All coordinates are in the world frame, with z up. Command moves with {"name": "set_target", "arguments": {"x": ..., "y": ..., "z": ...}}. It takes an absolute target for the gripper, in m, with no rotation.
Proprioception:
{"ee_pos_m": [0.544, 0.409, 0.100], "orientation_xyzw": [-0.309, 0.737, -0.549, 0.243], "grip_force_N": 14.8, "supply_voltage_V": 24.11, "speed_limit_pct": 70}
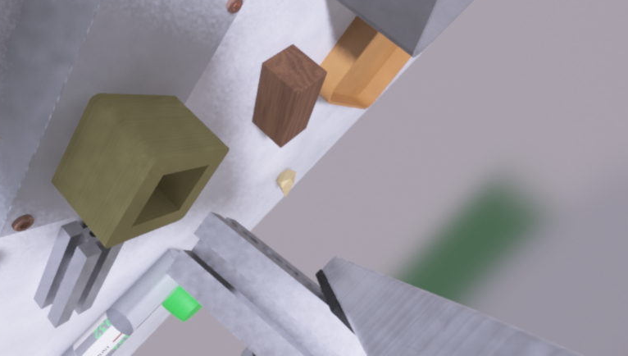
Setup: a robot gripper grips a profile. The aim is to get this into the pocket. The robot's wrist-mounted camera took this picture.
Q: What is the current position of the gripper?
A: [0.544, 0.409, 0.100]
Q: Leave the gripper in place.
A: {"name": "set_target", "arguments": {"x": 0.544, "y": 0.409, "z": 0.100}}
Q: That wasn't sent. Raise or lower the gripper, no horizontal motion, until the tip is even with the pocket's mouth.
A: {"name": "set_target", "arguments": {"x": 0.544, "y": 0.409, "z": 0.083}}
